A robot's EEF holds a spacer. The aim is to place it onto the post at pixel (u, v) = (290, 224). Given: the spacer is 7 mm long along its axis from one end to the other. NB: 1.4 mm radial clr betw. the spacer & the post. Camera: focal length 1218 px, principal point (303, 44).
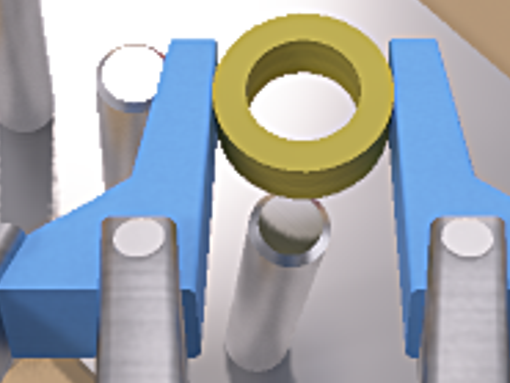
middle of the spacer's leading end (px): (303, 120)
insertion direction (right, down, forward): [-0.11, 0.48, 0.87]
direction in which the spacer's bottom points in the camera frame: [0.00, 0.52, 0.85]
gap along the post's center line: 7.2 mm
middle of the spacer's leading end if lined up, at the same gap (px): (297, 200)
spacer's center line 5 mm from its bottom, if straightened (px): (308, 100)
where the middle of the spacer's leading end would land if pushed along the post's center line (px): (296, 147)
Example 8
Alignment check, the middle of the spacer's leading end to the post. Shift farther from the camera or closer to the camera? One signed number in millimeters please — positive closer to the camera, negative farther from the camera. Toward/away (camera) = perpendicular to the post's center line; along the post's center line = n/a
9.2
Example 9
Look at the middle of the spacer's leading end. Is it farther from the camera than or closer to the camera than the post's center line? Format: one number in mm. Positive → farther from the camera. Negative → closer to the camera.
9.2
